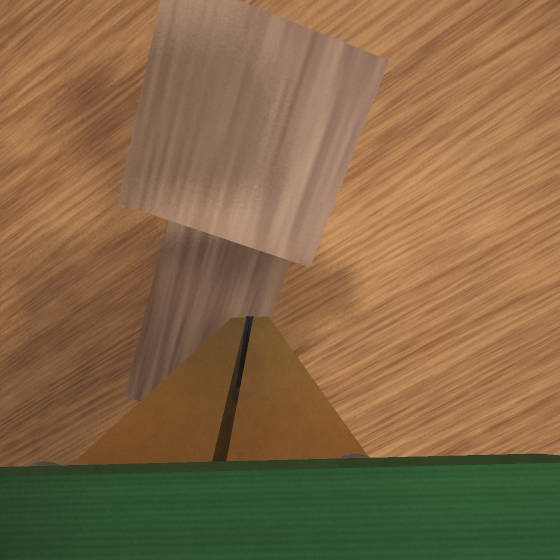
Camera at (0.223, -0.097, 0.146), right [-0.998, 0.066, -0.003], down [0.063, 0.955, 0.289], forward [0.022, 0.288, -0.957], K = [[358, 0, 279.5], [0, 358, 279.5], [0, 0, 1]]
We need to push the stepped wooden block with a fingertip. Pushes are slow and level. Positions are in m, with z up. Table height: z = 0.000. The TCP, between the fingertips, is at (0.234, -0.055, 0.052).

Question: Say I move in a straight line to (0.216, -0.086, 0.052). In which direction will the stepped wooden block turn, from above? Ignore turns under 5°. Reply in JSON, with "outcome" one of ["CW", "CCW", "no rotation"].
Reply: {"outcome": "CCW"}

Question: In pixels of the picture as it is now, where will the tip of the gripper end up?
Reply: (309, 213)

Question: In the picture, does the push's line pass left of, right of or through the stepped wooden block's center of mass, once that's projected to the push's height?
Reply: Right of it

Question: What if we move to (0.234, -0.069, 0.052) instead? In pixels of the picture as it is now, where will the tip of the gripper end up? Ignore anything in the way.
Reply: (246, 278)

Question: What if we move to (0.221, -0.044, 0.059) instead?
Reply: (297, 371)

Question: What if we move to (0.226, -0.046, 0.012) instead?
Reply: (280, 304)
